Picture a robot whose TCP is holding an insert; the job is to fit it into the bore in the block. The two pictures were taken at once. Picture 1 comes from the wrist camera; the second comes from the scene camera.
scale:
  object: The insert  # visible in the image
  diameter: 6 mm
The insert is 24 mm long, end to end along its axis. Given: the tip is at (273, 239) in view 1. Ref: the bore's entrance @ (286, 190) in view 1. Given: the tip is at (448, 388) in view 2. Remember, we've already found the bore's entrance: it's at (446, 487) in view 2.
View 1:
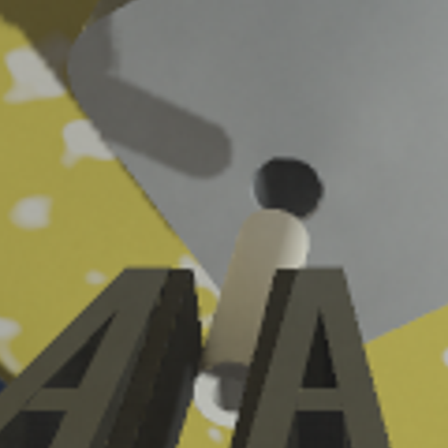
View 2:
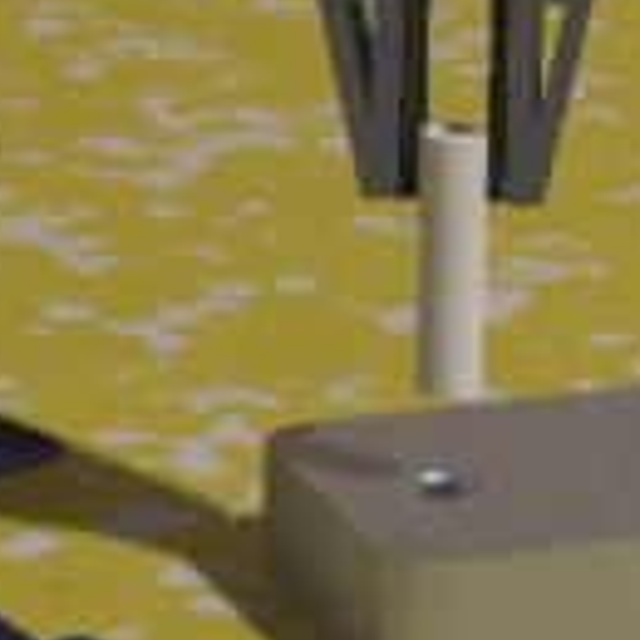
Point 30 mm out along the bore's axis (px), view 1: (240, 372)
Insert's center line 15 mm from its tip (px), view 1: (248, 332)
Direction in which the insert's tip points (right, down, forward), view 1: [0.00, -0.55, 0.83]
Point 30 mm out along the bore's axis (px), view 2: (454, 167)
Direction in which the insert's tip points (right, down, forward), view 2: [-0.03, 0.96, 0.28]
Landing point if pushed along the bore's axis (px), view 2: (446, 487)
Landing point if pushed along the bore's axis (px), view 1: (286, 189)
